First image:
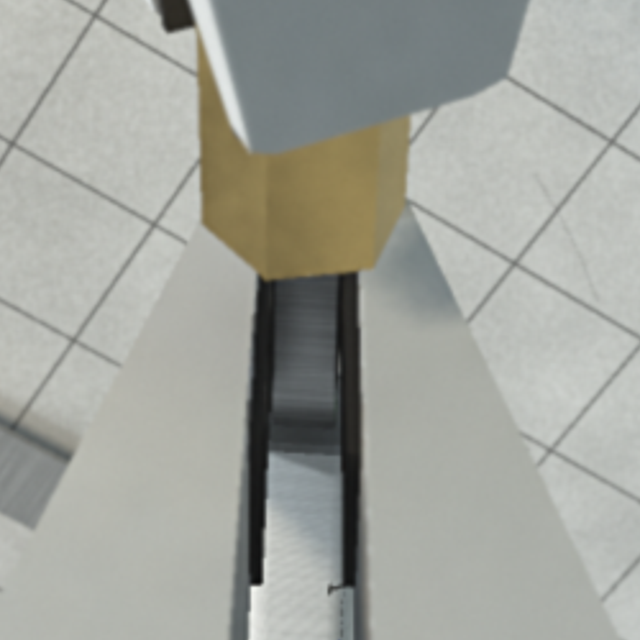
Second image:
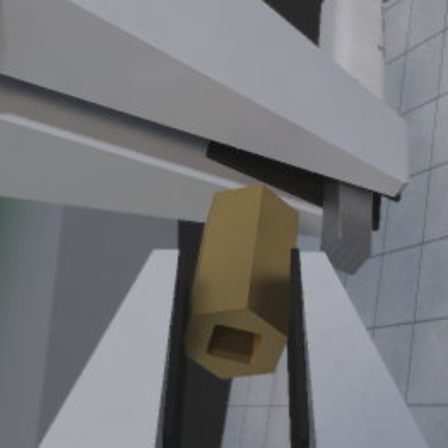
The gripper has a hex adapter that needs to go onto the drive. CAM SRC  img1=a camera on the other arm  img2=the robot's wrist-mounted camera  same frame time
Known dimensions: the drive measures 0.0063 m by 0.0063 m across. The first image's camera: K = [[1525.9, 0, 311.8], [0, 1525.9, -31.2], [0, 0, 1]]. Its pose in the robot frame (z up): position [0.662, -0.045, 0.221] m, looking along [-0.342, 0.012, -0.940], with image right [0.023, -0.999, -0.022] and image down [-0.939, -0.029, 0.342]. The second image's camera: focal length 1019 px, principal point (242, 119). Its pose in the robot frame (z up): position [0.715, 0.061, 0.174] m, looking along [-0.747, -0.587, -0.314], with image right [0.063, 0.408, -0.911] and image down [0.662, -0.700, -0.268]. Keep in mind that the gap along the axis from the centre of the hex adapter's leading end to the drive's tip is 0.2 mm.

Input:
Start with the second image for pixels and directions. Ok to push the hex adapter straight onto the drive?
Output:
No. Twist the hex adapter 13° clockwise, as seen from its rear end. Move the hex adapter 15.5 mm right and 6.8 mm away from the camera. Then slide it straight on.

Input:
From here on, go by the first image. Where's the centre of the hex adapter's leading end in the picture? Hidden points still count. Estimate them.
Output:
(304, 217)

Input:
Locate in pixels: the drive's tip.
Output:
(312, 92)

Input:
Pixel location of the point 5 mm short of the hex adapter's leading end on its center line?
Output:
(305, 164)

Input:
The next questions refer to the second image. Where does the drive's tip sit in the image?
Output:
(345, 256)

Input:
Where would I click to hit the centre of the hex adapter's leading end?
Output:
(251, 218)

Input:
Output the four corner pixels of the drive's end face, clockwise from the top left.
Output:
(338, 237), (373, 252), (353, 276), (319, 261)

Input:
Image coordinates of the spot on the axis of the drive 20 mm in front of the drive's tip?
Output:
(343, 354)

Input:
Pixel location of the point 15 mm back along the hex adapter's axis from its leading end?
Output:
(241, 288)

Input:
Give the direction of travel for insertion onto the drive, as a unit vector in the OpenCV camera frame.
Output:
[0.10, -0.60, 0.79]

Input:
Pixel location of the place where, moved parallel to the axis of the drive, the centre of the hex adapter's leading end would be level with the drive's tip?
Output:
(251, 218)

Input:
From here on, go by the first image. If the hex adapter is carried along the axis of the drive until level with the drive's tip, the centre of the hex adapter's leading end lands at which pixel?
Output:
(304, 219)
